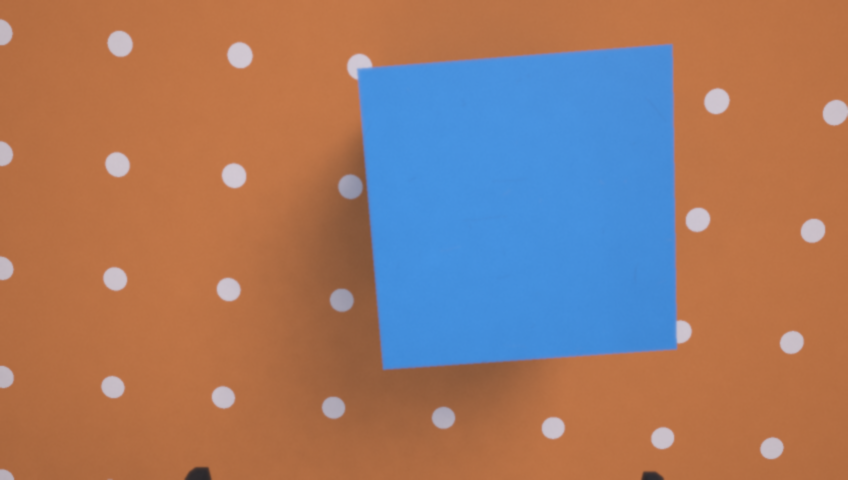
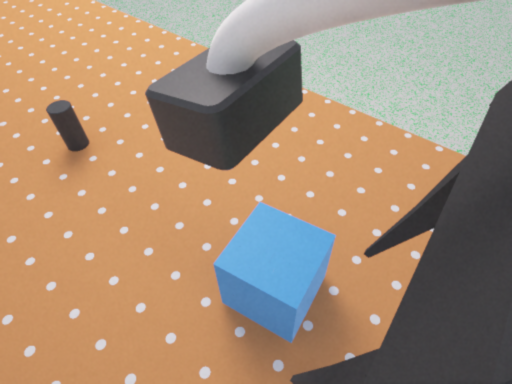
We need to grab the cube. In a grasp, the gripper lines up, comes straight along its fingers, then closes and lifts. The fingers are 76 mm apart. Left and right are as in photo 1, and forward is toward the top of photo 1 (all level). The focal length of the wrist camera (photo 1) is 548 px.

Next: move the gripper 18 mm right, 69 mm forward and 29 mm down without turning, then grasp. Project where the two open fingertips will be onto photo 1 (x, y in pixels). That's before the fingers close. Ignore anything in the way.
[332, 95] and [690, 98]

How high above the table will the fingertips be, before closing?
31 mm

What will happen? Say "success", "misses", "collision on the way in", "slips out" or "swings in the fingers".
success

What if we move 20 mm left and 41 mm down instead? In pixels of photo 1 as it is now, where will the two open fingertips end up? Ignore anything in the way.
[197, 381] and [499, 384]

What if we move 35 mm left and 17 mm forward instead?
[1, 382] and [441, 387]
